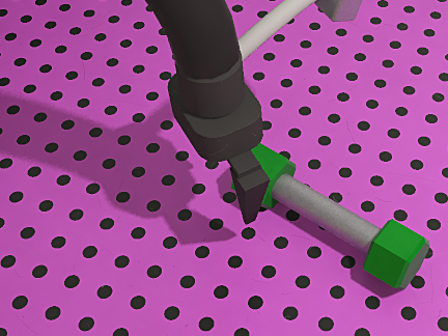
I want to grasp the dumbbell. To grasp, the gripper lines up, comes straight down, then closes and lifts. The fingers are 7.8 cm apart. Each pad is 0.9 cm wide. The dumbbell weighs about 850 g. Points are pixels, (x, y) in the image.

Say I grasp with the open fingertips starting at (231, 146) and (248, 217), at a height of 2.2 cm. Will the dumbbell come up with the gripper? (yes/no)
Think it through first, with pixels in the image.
Way in: clear.
The fingers overlap it by 2.4 cm from their tips.
They meet a corner or a slope.
That's too steep for friction to hold.
Answer: no
